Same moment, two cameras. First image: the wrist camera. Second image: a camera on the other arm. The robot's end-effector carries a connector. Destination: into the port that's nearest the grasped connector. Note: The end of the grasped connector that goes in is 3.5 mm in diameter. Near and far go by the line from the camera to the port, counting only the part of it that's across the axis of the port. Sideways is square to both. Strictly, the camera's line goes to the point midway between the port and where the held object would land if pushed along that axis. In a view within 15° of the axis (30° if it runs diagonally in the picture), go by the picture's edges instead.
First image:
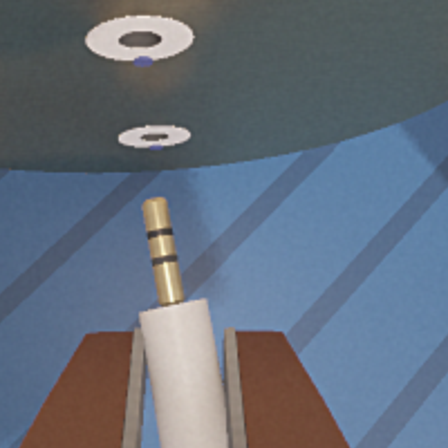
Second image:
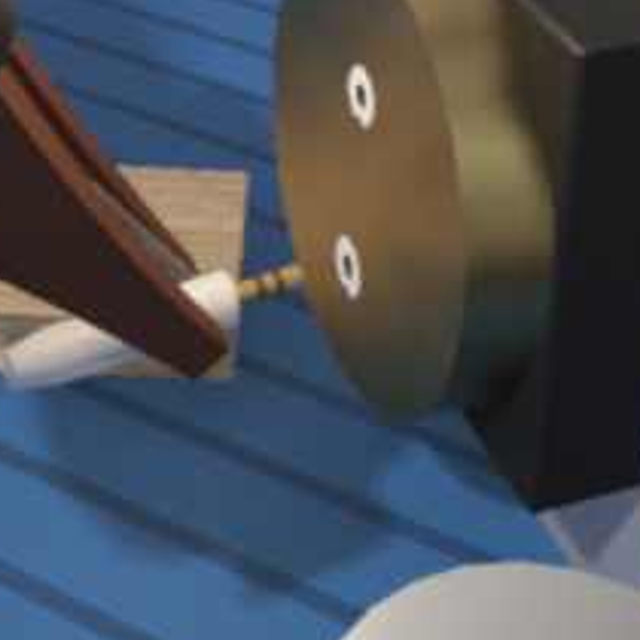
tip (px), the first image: (153, 199)
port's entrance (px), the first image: (154, 136)
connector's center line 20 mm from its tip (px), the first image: (181, 354)
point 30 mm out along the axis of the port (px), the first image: (165, 367)
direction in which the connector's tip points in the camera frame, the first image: [-0.20, -0.92, 0.32]
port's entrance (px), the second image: (348, 266)
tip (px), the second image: (299, 274)
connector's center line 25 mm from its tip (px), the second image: (167, 317)
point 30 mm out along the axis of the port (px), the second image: (184, 298)
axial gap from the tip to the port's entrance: 8.9 mm
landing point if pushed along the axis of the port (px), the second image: (347, 264)
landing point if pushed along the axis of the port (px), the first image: (150, 137)
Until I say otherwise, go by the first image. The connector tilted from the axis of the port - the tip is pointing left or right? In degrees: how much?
7° left
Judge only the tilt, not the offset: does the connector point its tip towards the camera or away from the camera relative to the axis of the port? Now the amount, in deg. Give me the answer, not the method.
2° towards
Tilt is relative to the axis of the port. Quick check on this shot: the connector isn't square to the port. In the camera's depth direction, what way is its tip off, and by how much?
Toward the camera, 2°
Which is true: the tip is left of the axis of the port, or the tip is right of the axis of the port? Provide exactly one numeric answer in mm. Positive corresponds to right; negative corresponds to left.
-0.5
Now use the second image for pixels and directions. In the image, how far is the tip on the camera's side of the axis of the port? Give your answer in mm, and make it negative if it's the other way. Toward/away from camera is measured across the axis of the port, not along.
-0.4
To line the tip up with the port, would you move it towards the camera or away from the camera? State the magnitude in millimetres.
0.4 mm towards
